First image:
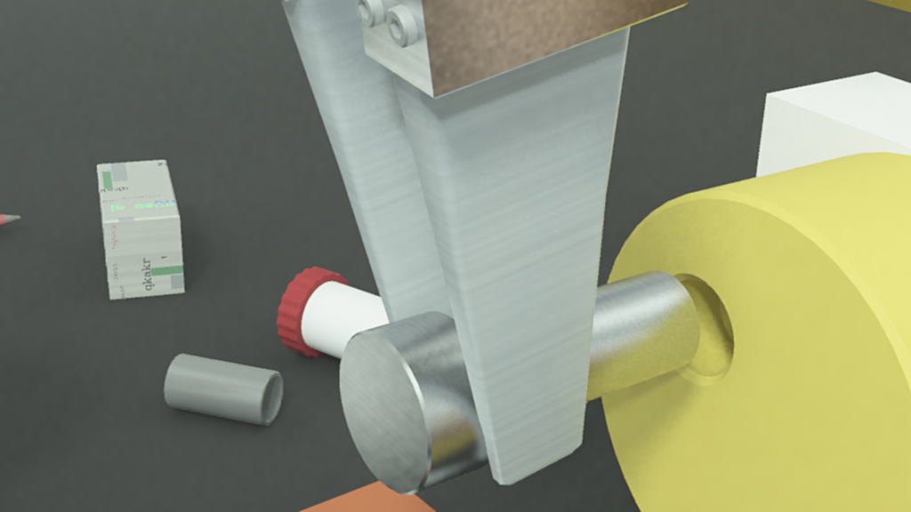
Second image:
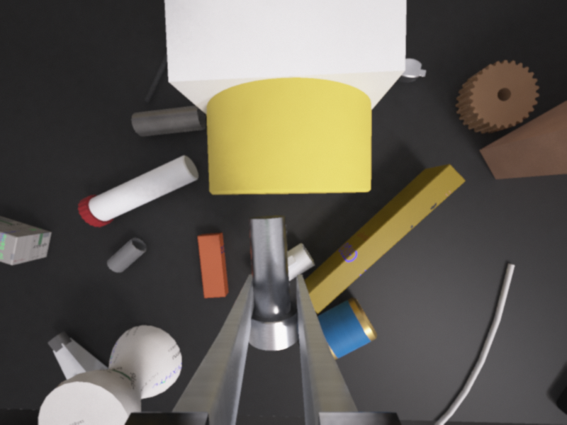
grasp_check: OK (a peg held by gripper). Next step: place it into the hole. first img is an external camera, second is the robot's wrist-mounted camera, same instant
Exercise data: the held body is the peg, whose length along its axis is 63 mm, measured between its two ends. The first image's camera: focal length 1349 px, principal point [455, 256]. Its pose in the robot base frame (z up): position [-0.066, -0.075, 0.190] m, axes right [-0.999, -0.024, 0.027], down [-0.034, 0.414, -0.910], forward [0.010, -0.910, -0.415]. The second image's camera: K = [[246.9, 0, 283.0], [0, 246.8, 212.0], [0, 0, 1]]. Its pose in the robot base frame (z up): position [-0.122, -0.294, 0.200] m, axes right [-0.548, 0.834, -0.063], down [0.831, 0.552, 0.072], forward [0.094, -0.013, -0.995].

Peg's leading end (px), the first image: [664, 319]
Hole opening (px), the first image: [693, 329]
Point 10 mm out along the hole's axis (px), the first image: [654, 341]
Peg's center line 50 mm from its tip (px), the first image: [444, 392]
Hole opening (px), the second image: [260, 193]
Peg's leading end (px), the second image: [267, 217]
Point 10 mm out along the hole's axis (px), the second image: [260, 211]
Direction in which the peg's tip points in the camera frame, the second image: [-0.05, -1.00, -0.07]
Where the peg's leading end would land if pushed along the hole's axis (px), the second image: [266, 193]
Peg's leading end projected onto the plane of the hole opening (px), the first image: [712, 304]
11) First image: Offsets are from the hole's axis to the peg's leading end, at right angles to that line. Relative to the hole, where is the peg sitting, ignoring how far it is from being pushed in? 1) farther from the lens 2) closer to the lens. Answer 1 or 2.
2
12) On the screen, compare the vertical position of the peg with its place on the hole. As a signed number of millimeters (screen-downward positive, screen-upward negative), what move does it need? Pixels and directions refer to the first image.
+4 mm
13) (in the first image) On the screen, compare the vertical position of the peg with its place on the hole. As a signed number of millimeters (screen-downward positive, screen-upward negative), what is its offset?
-4 mm
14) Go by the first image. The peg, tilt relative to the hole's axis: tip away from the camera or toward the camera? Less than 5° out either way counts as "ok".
ok
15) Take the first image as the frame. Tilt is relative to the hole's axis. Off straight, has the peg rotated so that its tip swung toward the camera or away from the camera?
Away from the camera
